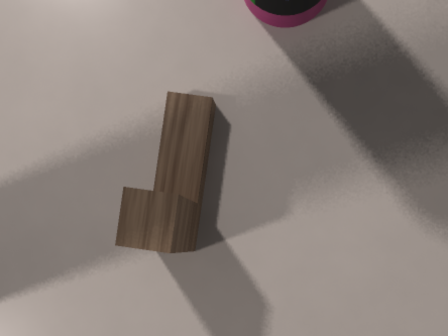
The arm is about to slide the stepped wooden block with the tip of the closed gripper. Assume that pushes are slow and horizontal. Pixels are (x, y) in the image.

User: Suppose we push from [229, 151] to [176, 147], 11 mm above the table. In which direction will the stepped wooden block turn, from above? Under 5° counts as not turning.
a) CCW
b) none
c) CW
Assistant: a
